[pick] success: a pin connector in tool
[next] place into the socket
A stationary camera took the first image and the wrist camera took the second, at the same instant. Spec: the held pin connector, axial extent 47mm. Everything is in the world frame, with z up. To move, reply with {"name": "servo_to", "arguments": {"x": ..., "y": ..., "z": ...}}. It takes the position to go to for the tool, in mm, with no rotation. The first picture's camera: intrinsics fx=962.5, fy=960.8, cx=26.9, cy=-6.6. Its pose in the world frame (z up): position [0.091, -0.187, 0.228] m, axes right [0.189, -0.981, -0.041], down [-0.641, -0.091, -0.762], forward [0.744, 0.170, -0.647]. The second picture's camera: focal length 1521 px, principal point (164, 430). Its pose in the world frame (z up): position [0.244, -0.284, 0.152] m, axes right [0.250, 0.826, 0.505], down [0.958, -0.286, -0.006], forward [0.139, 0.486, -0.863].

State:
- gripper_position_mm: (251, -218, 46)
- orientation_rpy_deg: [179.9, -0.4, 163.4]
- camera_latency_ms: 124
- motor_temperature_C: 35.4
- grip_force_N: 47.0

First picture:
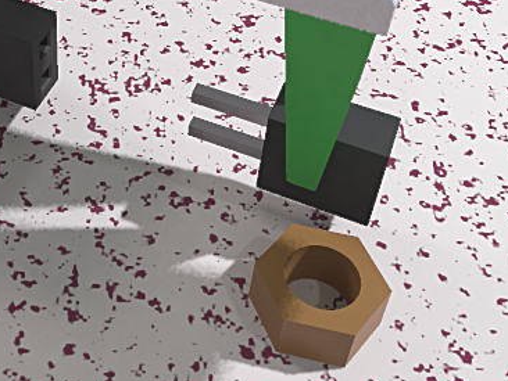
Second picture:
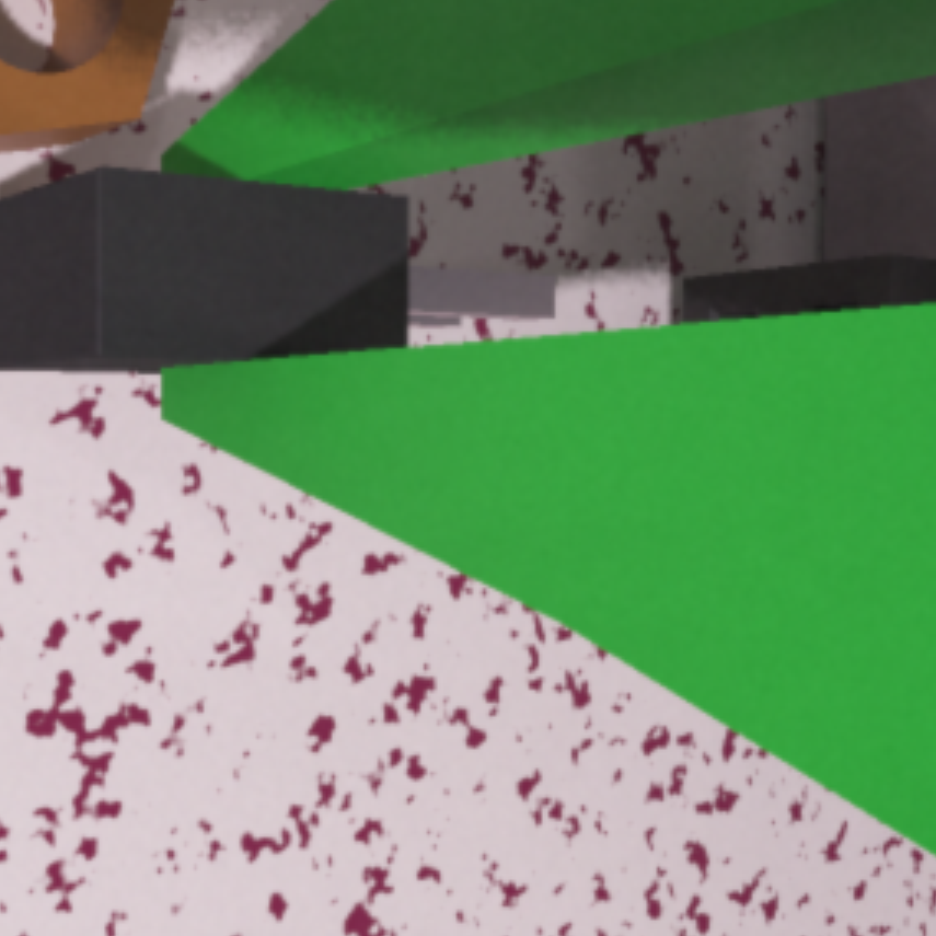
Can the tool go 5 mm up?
{"name": "servo_to", "arguments": {"x": 251, "y": -218, "z": 51}}
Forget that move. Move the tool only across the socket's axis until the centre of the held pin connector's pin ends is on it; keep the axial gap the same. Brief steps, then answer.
Now at (251, -218, 46)
Move by (0, 0, -2)
x: 251 + 0 = 251
y: -218 + 0 = -218
z: 46 - 2 = 44
Final answer: {"name": "servo_to", "arguments": {"x": 251, "y": -218, "z": 44}}
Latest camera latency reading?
124 ms
